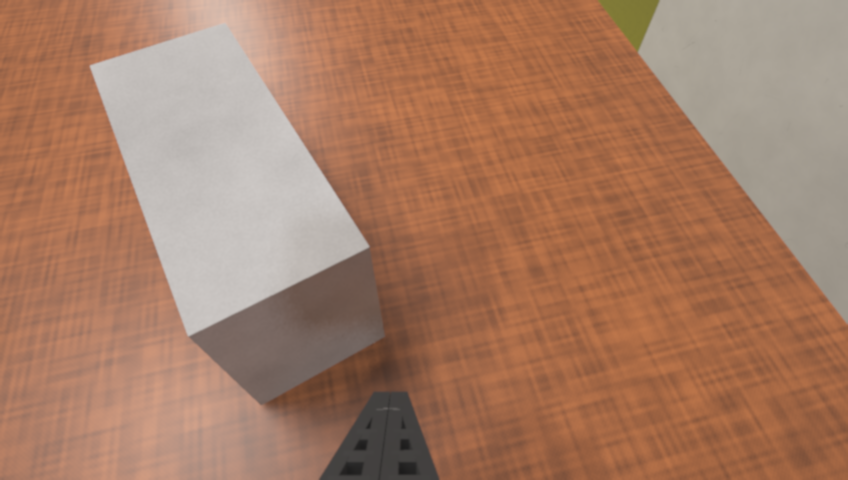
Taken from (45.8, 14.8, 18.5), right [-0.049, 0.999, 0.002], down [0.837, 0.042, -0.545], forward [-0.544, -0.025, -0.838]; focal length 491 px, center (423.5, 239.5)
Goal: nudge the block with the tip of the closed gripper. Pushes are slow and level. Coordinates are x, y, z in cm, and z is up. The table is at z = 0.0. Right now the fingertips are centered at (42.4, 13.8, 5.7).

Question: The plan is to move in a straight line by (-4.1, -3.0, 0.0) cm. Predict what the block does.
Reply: It slides along with almost no turn.
